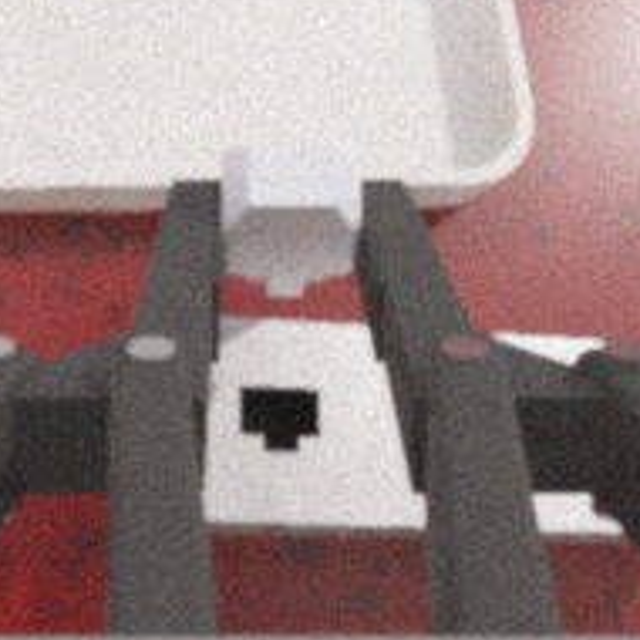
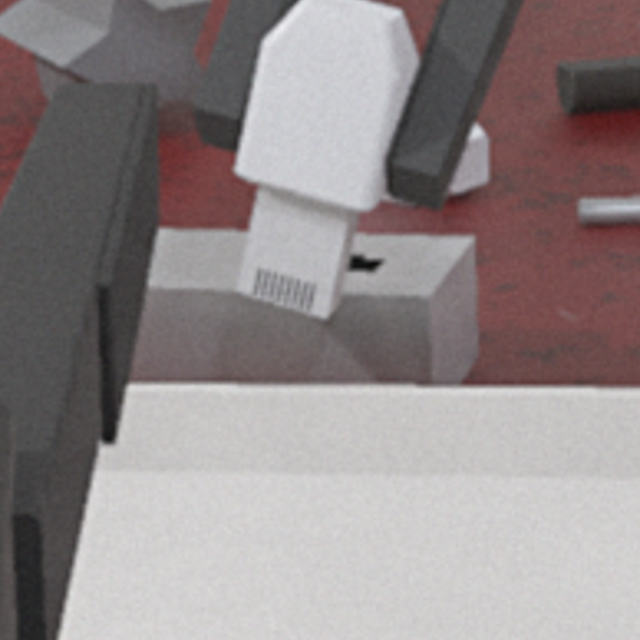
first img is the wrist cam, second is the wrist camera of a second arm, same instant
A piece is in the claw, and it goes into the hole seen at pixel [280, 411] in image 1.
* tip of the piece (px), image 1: (284, 260)
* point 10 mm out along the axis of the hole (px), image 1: (300, 398)
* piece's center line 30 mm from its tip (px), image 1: (290, 195)
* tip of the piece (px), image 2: (287, 299)
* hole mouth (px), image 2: (336, 264)
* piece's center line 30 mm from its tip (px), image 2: (339, 66)
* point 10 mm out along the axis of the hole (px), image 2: (333, 189)
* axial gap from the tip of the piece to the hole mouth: 1.6 mm
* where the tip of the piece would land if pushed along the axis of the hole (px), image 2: (288, 312)
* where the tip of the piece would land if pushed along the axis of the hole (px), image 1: (281, 263)
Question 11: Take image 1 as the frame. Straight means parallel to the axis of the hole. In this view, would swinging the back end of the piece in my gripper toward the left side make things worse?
Yes
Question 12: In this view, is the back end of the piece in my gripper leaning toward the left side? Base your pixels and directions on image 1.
Yes
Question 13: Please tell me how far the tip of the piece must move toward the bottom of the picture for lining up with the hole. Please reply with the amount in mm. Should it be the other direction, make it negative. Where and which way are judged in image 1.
+21.9
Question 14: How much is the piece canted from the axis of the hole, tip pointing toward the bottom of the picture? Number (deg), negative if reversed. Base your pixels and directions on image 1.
-1
